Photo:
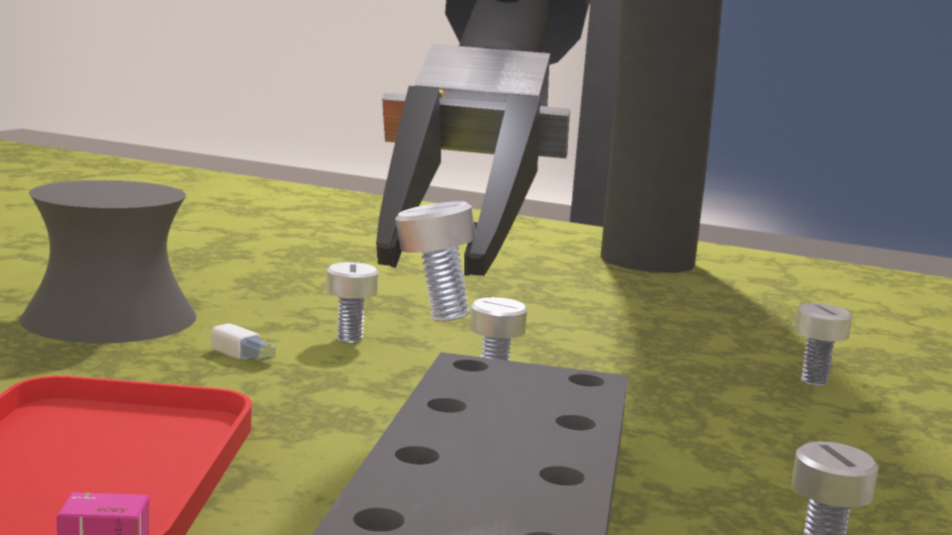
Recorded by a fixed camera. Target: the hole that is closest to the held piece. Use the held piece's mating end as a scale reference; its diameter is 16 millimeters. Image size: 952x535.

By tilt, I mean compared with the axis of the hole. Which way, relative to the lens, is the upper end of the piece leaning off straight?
Away from the lens
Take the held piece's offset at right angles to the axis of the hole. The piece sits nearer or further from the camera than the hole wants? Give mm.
Nearer, 15.5 mm.
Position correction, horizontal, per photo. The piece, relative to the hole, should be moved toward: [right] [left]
Right
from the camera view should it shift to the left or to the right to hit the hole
to the right
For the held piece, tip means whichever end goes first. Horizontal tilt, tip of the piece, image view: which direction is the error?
Right
